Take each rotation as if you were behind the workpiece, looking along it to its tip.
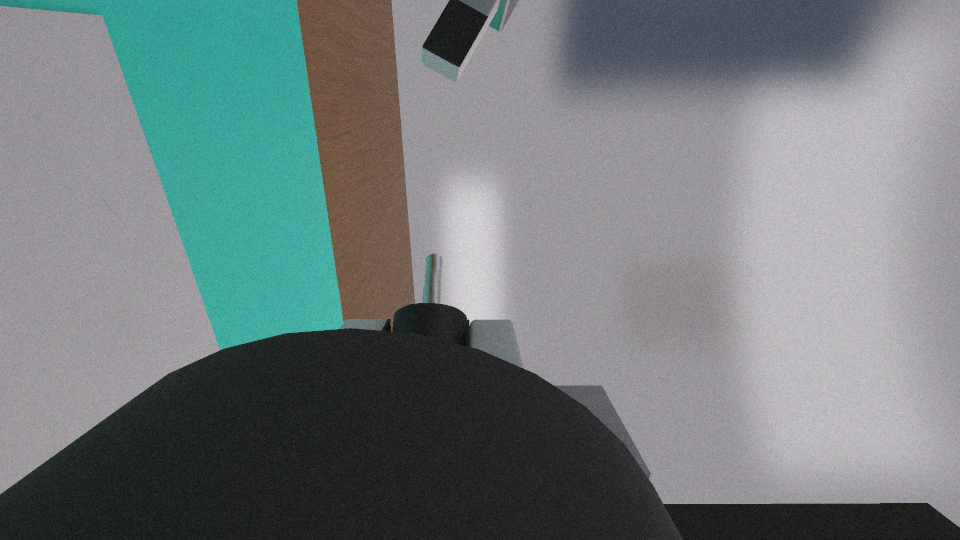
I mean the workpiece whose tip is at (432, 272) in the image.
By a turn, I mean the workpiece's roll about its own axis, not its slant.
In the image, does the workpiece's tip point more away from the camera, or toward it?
away
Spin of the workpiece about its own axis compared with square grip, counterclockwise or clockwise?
clockwise
